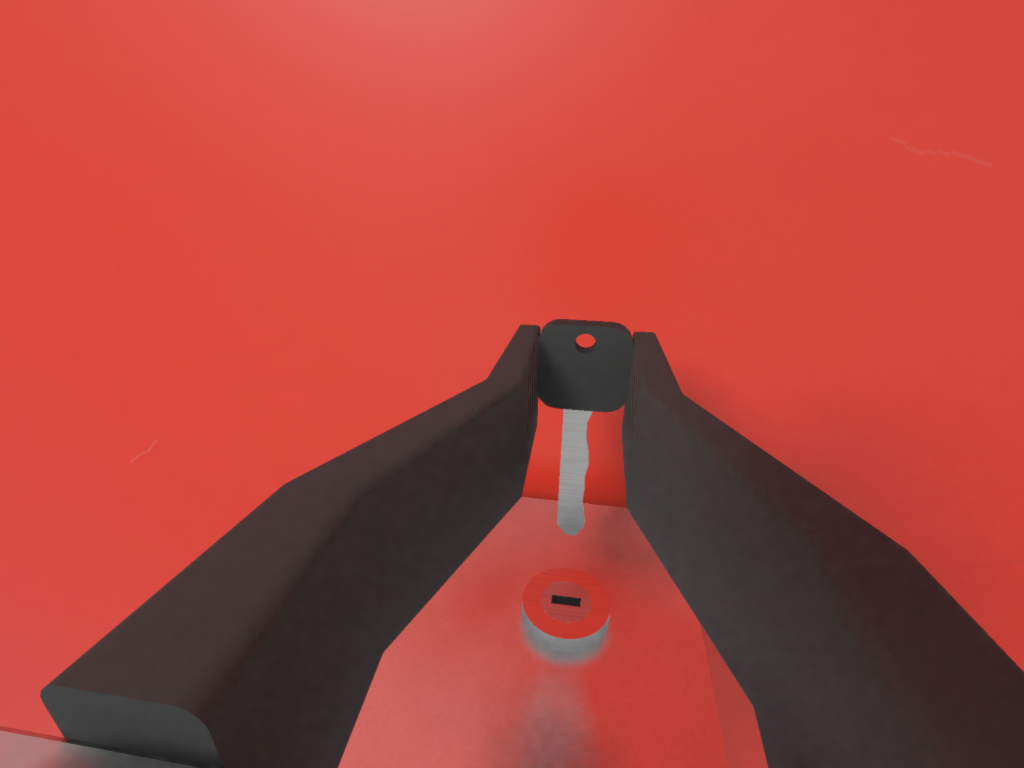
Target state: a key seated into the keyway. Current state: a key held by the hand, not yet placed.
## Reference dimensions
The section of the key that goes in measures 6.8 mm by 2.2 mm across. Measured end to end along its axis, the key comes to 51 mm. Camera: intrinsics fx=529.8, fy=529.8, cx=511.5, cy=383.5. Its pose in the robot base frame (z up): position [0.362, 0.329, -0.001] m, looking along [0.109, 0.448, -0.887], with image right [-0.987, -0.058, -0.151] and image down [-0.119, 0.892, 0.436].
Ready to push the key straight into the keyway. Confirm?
Yes. It's lined up and straight, so slide it straight in.
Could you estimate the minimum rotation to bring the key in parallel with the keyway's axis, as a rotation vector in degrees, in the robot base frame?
[0, 0, 0]
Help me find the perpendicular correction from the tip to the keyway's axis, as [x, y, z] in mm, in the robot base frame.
[0.0, 0.0, 0.0]
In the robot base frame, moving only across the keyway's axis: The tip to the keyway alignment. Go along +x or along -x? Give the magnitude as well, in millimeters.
0.0 mm
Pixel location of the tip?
(571, 531)
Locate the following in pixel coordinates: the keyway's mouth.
(566, 600)
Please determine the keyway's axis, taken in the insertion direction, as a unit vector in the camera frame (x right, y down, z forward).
[-0.01, 0.90, 0.44]
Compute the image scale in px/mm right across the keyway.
4.0
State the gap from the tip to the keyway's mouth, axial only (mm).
22.5
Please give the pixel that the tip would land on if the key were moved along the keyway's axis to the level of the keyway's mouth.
(566, 600)
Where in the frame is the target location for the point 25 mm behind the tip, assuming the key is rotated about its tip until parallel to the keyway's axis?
(578, 440)
